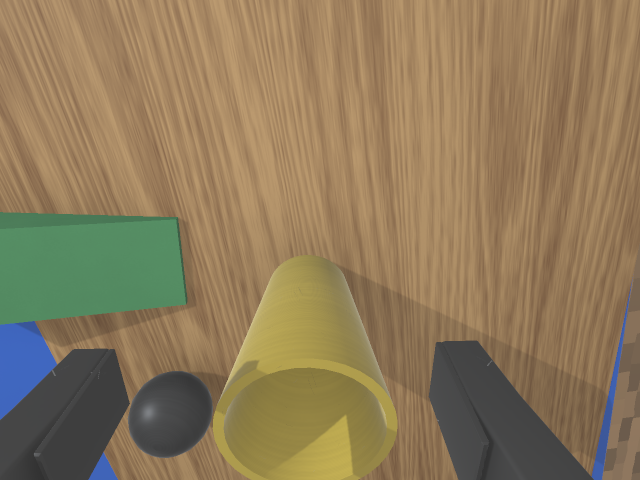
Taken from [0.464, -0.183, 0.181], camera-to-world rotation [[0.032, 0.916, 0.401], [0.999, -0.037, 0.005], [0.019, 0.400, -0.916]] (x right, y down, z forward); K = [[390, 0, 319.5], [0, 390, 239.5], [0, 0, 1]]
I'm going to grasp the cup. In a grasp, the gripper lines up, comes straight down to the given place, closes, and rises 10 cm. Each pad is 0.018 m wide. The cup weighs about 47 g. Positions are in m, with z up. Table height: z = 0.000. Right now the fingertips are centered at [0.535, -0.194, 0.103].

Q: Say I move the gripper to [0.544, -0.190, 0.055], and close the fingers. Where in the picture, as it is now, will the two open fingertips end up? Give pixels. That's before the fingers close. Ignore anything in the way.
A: [196, 304] and [405, 300]

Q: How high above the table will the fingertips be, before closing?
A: 0.055 m

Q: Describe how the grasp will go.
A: It slips out as the fingers close.

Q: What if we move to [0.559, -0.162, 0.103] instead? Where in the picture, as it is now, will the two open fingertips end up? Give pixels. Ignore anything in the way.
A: [258, 438] and [538, 431]

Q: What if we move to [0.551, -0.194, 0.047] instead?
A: [195, 308] and [391, 304]

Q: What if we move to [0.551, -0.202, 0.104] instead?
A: [107, 427] and [400, 420]

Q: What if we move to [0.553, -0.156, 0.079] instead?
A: [282, 362] and [520, 357]

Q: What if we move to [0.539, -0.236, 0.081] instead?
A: [22, 341] and [276, 336]

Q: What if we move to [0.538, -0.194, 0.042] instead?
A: [192, 273] and [388, 270]

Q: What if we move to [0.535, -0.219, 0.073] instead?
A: [86, 313] and [330, 308]
